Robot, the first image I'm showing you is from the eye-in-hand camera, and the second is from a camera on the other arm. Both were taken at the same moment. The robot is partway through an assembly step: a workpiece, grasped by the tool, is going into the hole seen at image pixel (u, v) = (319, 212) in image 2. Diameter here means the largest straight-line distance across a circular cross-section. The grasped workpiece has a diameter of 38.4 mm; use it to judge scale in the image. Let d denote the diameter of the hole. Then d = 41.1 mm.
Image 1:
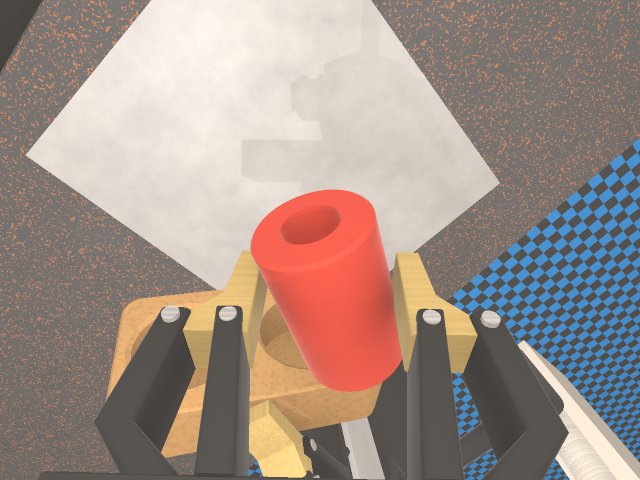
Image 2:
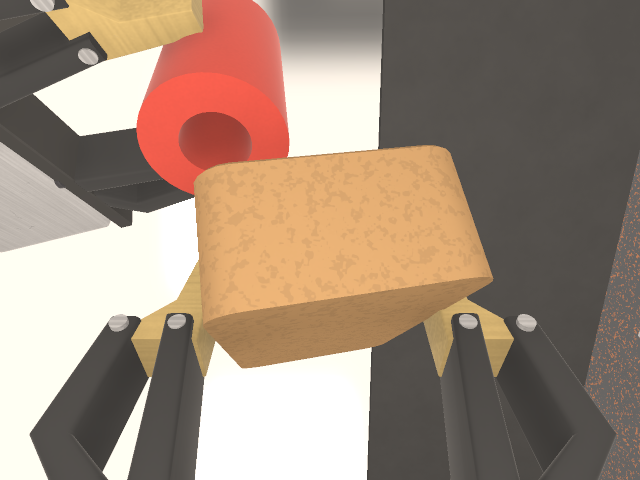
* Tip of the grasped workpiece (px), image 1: (354,345)
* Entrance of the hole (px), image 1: (306,325)
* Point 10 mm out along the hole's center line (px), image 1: (307,310)
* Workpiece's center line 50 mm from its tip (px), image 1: (318,246)
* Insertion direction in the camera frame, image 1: [-0.08, 0.79, 0.61]
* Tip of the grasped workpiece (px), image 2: (215,144)
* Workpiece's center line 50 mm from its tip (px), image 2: (225,59)
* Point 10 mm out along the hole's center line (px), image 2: (313,181)
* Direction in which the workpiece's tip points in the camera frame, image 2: [0.11, 0.74, -0.66]
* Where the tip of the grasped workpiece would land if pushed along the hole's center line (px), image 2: (221,202)
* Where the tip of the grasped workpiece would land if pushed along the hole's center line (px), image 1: (348,371)

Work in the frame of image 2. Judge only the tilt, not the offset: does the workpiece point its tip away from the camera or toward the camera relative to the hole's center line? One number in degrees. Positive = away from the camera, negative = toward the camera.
-20

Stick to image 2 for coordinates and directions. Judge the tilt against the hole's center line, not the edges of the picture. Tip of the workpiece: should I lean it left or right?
Right.

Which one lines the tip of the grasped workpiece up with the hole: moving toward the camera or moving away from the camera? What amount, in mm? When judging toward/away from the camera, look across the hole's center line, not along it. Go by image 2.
Away, 14 mm

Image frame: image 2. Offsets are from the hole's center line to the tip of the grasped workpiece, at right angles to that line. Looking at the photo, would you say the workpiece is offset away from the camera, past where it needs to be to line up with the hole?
No

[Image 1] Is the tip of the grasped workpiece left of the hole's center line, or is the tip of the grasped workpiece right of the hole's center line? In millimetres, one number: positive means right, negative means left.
21

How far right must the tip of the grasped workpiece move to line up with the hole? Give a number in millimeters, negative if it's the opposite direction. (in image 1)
-21

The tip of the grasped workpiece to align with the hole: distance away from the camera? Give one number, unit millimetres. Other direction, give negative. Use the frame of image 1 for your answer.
20

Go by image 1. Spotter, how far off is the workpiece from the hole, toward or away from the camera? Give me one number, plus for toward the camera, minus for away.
+20 mm
